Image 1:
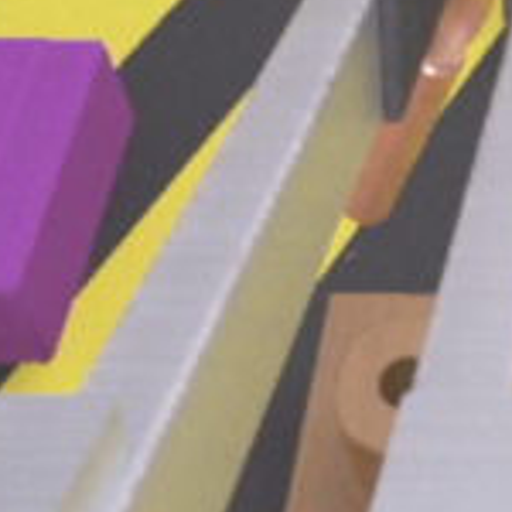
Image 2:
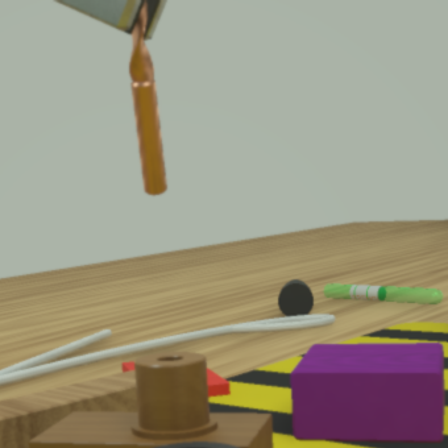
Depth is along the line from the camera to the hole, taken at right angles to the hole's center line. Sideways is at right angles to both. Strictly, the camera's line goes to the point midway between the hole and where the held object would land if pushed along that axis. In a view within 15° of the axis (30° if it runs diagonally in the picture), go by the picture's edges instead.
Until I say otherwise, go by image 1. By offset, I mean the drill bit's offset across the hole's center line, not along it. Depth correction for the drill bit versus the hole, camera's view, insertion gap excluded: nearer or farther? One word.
farther
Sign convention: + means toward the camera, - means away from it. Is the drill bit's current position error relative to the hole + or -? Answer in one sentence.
The error is +.
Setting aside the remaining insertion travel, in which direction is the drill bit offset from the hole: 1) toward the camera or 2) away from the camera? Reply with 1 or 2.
1
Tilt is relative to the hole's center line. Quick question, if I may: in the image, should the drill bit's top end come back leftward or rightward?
It should come back 23° leftward.
